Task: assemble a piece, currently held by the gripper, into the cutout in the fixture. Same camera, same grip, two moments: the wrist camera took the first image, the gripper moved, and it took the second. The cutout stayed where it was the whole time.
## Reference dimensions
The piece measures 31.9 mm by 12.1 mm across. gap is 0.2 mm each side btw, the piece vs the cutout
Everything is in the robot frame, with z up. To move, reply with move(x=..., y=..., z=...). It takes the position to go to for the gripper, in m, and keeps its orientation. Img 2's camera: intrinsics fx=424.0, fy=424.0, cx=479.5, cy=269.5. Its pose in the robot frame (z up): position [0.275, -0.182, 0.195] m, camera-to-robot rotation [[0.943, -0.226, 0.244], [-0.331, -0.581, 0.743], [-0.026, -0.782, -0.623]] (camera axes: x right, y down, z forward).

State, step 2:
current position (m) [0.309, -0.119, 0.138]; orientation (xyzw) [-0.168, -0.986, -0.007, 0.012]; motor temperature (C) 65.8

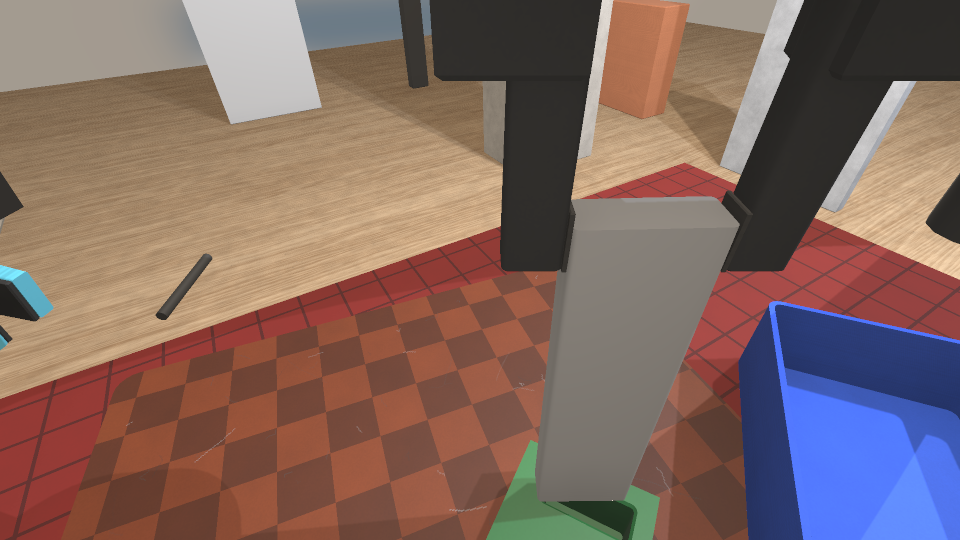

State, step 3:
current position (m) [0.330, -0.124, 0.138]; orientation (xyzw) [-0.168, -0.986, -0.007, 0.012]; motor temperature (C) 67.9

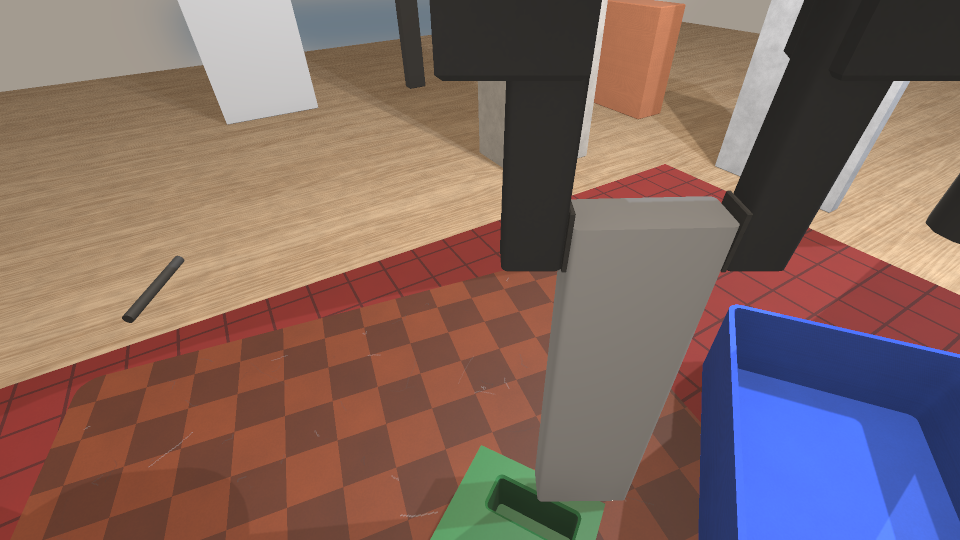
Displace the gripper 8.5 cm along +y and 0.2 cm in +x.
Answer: move(x=0.332, y=-0.039, z=0.138)
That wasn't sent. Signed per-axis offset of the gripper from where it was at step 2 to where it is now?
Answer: [0.021, -0.005, 0.000]
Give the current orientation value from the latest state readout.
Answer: [-0.168, -0.986, -0.007, 0.012]
